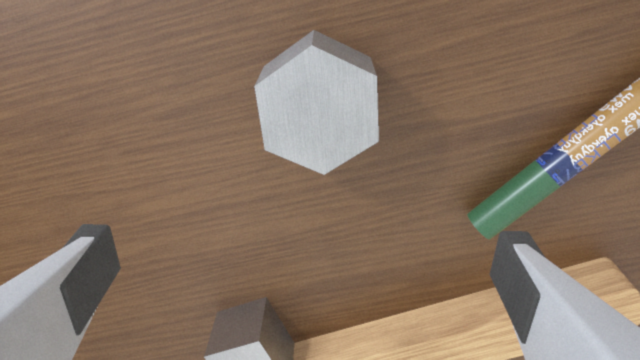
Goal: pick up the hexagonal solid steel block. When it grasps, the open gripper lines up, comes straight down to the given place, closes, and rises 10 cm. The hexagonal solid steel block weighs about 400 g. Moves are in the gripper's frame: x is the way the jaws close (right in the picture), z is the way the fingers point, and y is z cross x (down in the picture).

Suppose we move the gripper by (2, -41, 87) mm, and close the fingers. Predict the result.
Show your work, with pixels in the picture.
Open fingertips: (190, 26) and (448, 29)
Their height above the table: 9 mm
Way in: clear.
The fingers overlap it by 19 mm from their tips.
They only catch its edge, so the first finger pushes it aside.
Answer: A finger catches its edge, and pushes it aside.

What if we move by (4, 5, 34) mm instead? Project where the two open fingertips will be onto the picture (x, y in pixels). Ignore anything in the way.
(171, 198) and (469, 202)

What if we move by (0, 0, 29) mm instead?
(153, 192) and (464, 197)

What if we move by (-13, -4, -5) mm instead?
(53, 243) and (449, 250)

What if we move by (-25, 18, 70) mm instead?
(134, 180) and (372, 184)
